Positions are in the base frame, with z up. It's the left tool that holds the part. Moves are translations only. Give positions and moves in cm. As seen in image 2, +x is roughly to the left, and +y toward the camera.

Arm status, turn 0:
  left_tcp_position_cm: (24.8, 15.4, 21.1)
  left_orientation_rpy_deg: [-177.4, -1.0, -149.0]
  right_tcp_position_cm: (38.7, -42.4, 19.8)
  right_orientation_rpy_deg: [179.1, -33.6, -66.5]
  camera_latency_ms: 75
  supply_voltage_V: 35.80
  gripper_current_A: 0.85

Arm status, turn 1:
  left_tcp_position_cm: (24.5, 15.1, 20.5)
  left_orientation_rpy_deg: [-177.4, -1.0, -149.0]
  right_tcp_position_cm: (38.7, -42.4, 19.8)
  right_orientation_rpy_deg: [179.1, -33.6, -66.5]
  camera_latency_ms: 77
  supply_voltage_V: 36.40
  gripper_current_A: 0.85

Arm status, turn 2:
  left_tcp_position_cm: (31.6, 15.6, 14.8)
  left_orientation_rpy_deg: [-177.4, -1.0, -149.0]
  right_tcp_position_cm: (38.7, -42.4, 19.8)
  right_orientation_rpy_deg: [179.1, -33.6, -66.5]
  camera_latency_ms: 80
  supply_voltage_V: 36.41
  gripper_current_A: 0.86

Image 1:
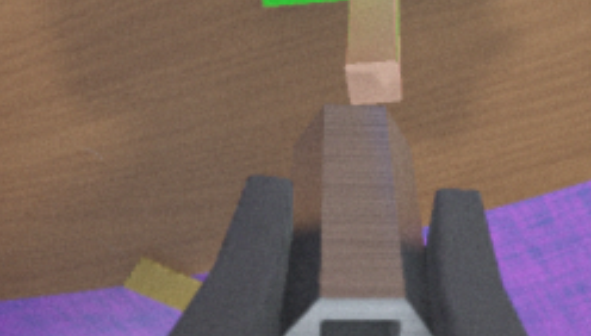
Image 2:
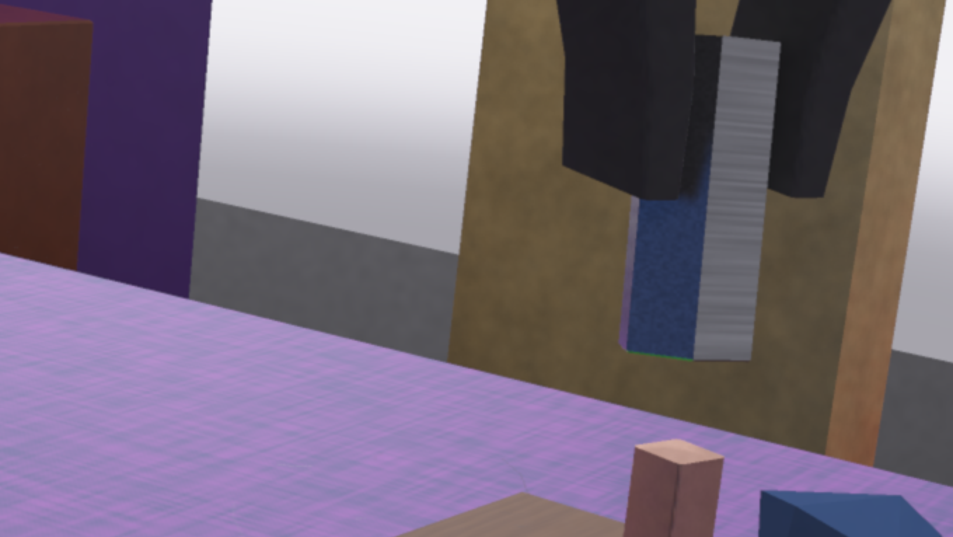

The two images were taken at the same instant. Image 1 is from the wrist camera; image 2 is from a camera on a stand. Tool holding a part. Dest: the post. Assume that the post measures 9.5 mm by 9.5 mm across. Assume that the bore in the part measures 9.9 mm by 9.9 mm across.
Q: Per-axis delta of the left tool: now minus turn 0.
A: (6.8, 0.2, -6.3)

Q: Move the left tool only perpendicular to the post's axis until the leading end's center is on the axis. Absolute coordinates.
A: (31.4, 15.3, 14.8)

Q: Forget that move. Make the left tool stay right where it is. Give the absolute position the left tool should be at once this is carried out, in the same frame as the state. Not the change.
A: (31.6, 15.6, 14.8)
